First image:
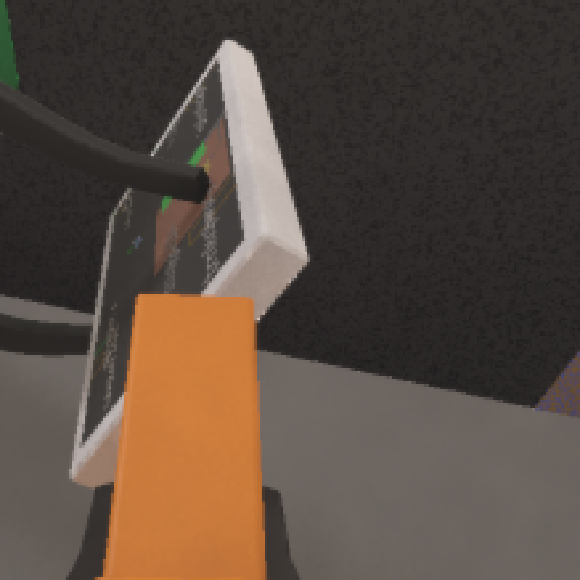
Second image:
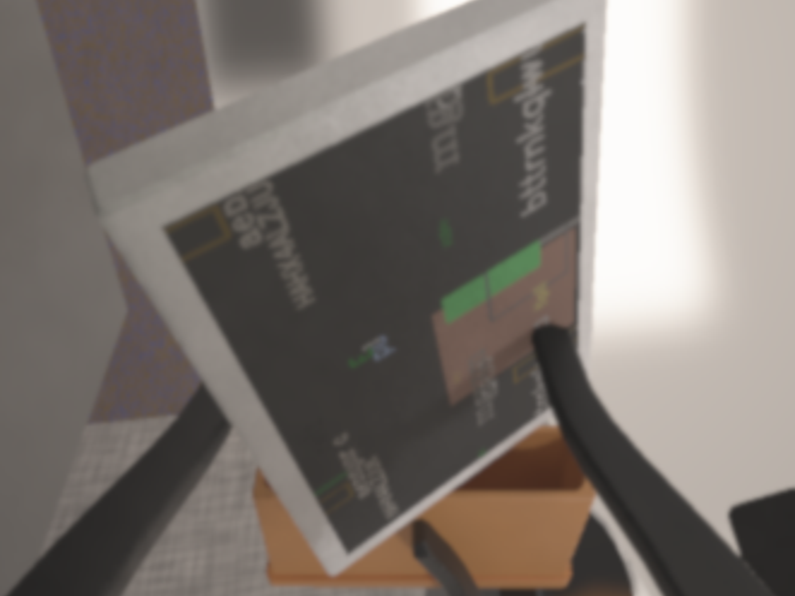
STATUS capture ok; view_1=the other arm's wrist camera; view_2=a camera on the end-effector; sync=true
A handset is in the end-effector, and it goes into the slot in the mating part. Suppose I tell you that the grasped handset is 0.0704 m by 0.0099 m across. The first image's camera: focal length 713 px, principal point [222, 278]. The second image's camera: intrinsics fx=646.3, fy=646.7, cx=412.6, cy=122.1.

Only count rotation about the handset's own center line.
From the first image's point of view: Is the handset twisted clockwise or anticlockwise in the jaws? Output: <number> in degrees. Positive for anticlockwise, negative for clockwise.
-31
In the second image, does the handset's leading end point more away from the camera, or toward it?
away
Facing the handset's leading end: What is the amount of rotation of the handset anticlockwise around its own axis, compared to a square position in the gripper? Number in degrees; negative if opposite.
-31
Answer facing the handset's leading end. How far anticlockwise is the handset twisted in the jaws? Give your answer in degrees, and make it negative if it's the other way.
-31
